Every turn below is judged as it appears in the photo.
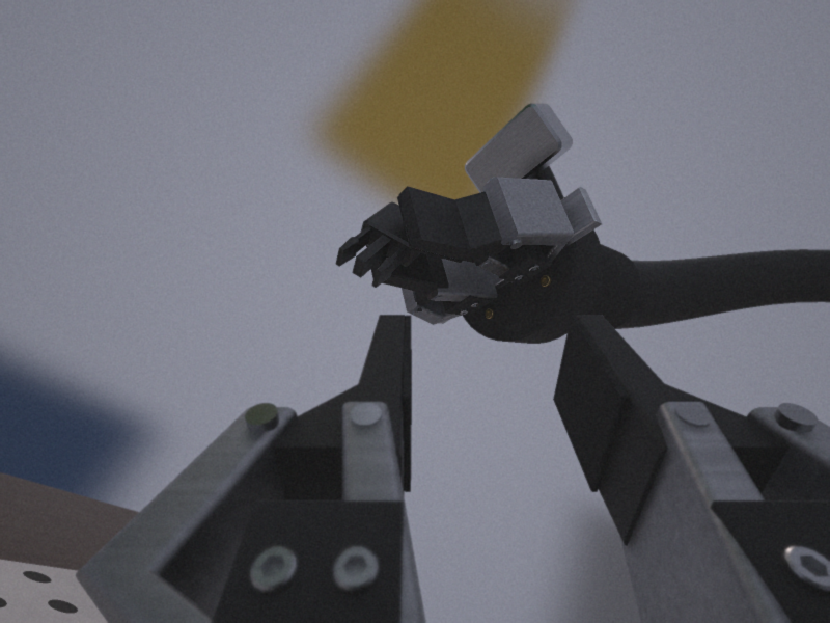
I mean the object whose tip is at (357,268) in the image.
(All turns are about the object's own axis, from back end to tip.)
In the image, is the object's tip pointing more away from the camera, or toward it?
Toward
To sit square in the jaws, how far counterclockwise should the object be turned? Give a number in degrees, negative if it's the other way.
-24
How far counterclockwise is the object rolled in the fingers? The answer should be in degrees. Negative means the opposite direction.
+24
